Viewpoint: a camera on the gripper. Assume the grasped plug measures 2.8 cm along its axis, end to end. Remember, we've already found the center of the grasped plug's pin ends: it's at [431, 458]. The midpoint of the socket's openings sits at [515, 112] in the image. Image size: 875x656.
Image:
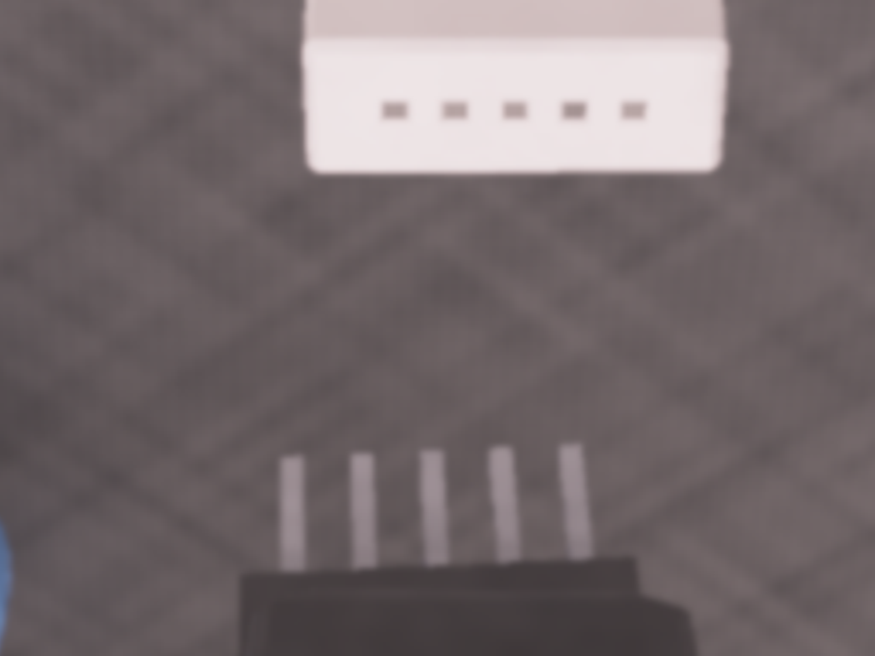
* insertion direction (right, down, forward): [-0.01, -0.58, 0.82]
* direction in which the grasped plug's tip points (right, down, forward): [-0.06, -0.58, 0.81]
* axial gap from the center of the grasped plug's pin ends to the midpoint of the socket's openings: 20 mm
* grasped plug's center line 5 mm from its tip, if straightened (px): [430, 570]
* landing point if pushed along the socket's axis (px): [434, 87]

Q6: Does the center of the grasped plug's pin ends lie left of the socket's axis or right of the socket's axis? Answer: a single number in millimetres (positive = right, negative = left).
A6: -3

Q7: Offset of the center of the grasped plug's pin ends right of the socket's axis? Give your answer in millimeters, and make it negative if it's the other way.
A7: -3

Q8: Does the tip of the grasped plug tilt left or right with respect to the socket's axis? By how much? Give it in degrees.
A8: 2.9° left

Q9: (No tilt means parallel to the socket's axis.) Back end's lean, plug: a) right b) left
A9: a

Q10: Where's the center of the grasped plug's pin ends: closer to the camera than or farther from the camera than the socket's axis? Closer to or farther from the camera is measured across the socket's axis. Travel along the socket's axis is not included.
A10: closer

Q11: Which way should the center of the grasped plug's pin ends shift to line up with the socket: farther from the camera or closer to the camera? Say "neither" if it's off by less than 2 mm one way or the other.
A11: neither
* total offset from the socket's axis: 4 mm
